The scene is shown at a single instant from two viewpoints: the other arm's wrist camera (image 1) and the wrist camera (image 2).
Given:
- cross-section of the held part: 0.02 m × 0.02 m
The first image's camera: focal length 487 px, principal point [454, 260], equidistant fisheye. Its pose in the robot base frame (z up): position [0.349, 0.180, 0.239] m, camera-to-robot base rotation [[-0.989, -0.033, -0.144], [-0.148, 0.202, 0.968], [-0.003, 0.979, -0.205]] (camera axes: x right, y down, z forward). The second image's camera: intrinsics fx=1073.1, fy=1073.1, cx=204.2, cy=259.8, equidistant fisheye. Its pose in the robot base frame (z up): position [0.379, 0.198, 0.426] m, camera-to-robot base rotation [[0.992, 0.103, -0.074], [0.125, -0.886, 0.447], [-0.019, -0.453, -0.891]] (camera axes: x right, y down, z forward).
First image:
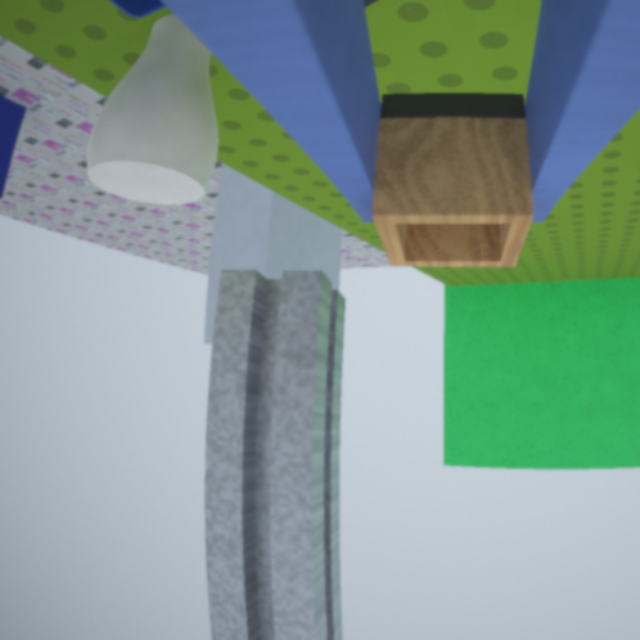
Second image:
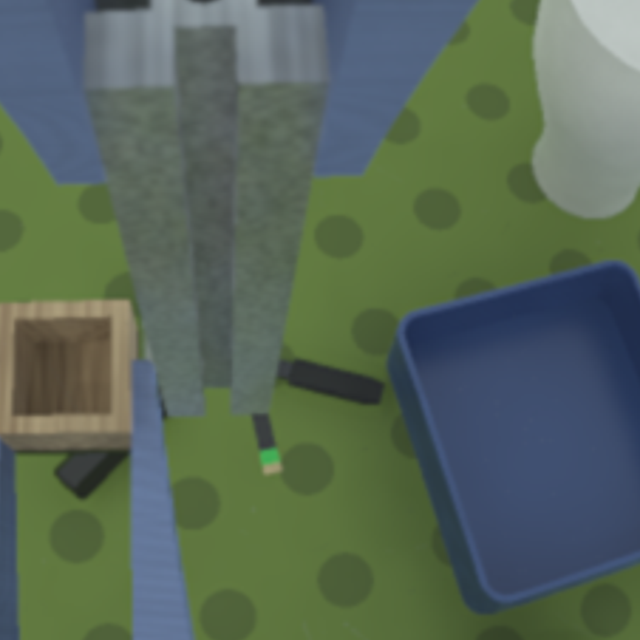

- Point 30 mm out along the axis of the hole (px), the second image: [38, 326]
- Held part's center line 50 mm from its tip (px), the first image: [276, 541]

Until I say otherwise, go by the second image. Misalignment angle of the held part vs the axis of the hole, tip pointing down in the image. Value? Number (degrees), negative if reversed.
0

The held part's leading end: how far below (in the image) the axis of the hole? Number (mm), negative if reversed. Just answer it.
3
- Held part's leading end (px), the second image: [216, 366]
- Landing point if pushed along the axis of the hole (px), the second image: [217, 377]
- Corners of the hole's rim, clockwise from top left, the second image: [13, 318], [112, 316], [112, 414], [11, 416]
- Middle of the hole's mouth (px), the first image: [452, 244]
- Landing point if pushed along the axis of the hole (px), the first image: [292, 238]
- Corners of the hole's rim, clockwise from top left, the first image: [394, 223], [511, 223], [500, 261], [405, 261]
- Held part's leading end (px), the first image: [287, 285]

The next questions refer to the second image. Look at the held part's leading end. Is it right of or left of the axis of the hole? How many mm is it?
Right, 33 mm

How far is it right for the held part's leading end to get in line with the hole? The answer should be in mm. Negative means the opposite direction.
-33

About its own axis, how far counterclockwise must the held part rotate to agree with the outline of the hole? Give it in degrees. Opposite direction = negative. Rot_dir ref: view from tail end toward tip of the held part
0

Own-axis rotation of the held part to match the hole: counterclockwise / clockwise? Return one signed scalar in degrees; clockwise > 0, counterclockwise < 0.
0

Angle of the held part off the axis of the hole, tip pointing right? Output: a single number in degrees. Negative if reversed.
0
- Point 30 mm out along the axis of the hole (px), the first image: [452, 394]
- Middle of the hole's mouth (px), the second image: [62, 365]
